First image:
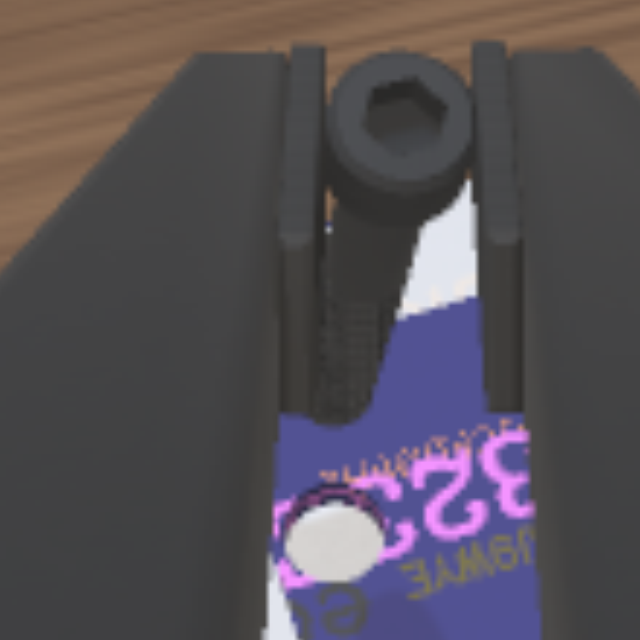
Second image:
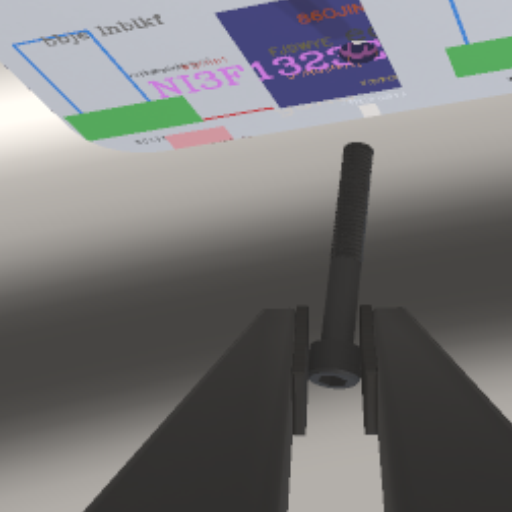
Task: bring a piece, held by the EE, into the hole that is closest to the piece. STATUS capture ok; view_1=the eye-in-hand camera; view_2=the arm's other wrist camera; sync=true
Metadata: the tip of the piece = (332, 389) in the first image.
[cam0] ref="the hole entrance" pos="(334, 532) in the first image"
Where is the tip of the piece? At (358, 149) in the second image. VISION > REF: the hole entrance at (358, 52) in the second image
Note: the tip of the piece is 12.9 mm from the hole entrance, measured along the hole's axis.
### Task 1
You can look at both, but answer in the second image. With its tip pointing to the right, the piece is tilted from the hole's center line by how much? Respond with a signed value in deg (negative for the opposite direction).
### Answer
7
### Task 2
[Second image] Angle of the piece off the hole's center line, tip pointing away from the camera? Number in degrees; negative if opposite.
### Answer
1
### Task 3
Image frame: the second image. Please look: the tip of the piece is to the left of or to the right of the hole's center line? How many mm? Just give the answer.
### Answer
0.2 mm left
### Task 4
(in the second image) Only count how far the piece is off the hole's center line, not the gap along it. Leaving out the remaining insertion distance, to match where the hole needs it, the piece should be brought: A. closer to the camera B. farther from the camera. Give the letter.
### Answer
A
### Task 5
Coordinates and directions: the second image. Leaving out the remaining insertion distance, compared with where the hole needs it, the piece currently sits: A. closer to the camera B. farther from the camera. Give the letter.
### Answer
B
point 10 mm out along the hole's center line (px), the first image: (329, 462)
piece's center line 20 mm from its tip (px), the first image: (376, 224)
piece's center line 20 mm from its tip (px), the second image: (342, 294)
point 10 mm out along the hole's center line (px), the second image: (359, 119)
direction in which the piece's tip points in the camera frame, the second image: [0.10, -0.88, 0.46]
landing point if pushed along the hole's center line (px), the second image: (356, 63)
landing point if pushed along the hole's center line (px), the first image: (337, 483)
